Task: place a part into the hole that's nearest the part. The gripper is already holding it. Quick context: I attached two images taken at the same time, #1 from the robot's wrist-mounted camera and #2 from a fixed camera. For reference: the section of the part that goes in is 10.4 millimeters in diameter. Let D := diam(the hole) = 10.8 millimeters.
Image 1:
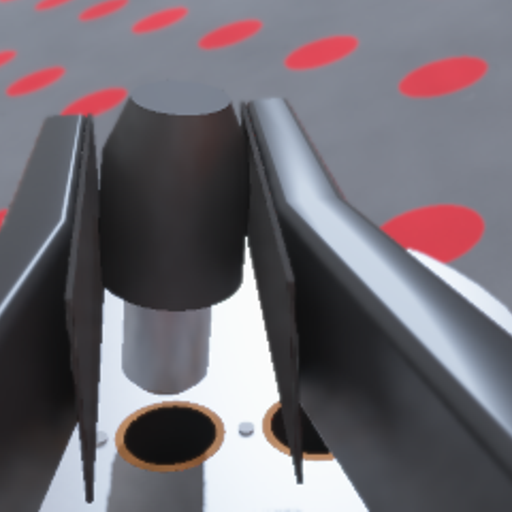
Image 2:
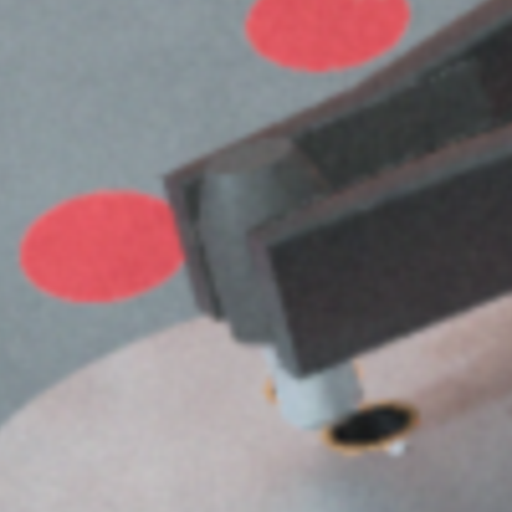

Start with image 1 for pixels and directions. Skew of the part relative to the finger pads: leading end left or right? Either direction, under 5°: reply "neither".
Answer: left
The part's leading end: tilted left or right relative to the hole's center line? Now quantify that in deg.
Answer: left, 7.0°
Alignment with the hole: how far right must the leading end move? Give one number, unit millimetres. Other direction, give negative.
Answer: 0.1
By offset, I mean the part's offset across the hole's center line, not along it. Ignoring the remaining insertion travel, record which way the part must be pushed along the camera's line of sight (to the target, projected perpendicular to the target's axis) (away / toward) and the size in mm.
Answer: Toward, 5.5 mm
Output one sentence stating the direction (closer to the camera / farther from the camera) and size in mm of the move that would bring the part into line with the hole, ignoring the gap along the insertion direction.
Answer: Move it 5.5 mm closer to the camera.
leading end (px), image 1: (164, 377)
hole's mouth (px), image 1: (170, 434)
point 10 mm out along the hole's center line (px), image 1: (163, 358)
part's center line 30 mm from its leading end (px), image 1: (177, 144)
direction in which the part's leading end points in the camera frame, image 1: [-0.06, 0.96, 0.26]
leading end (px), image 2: (327, 417)
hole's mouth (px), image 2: (370, 426)
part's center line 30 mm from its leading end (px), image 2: (261, 198)
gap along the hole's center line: 3.9 mm
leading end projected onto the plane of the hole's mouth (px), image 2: (333, 444)
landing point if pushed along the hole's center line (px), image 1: (166, 406)
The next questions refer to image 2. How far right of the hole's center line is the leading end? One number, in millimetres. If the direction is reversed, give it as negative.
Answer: -5.0
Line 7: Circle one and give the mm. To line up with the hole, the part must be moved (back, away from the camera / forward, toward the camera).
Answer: Back, away from the camera, 2.3 mm
